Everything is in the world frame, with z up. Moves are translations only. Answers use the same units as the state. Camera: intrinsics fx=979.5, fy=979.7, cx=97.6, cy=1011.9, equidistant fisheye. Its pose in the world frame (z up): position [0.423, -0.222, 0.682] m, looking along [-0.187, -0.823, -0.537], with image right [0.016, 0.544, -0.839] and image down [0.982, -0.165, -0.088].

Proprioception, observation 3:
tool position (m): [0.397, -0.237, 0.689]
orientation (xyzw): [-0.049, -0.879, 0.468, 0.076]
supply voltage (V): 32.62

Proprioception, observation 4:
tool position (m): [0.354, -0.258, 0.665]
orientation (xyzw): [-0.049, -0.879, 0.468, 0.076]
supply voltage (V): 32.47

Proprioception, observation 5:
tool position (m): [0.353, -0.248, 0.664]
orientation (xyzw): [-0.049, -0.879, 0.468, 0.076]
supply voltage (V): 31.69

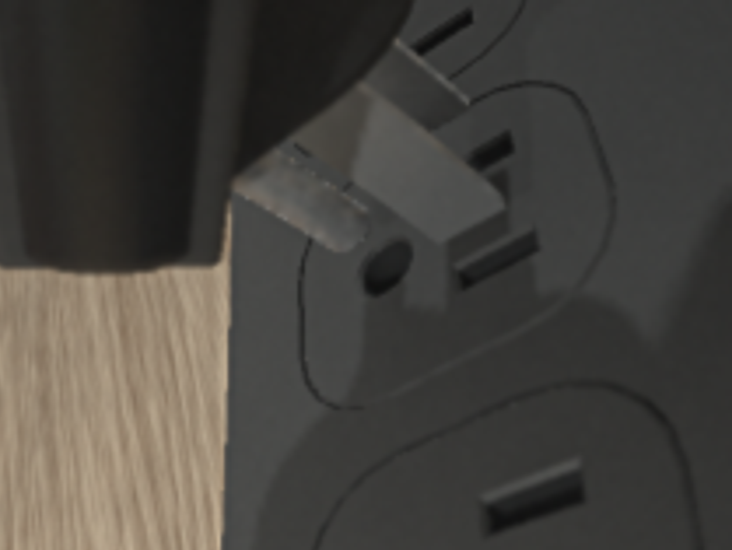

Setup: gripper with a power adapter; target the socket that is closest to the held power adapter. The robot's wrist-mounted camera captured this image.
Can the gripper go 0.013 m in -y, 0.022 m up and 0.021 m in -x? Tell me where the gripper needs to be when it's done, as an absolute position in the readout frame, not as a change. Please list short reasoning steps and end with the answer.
Now at [0.353, -0.248, 0.664]
Move by [-0.021, -0.013, 0.022]
x: 0.353 - 0.021 = 0.332
y: -0.248 - 0.013 = -0.261
z: 0.664 + 0.022 = 0.686
Final answer: [0.332, -0.261, 0.686]
